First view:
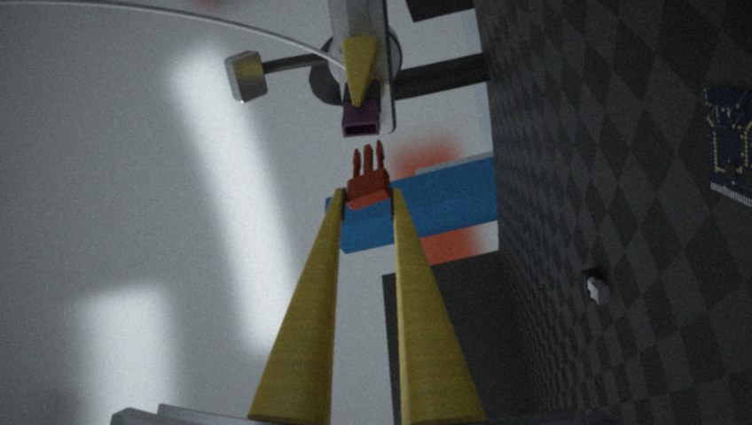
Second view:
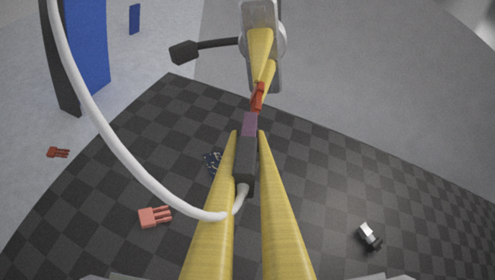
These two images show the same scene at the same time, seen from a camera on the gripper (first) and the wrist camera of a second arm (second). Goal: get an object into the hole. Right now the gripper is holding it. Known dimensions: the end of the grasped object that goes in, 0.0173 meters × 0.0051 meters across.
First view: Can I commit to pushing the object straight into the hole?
No. Roll the object 20 deg clockwise, as seen from its rear end. Move the object 5.1 mm to the left and 1.7 mm nearer to the camera. Then push it straight in.
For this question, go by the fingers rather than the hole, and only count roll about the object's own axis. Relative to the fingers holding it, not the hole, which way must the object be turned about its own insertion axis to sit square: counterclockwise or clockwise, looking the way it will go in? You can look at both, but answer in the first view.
Clockwise
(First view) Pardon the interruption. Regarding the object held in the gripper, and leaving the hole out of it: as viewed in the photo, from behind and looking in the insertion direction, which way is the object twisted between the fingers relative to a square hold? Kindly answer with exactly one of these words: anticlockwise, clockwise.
anticlockwise
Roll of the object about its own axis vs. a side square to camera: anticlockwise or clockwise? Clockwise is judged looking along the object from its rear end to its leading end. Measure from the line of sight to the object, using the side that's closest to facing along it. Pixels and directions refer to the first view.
Anticlockwise
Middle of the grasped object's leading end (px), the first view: (368, 147)
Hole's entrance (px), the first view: (360, 129)
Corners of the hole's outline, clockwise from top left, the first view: (344, 126), (375, 123), (376, 132), (345, 135)
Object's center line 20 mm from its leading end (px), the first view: (368, 168)
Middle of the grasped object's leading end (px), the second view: (255, 115)
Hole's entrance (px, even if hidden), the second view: (250, 123)
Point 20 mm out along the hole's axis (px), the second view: (252, 108)
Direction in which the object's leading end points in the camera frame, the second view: [-0.09, 0.68, -0.73]
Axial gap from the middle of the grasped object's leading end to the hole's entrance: 16.6 mm
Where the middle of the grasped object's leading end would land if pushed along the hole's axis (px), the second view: (253, 128)
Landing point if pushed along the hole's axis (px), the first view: (368, 132)
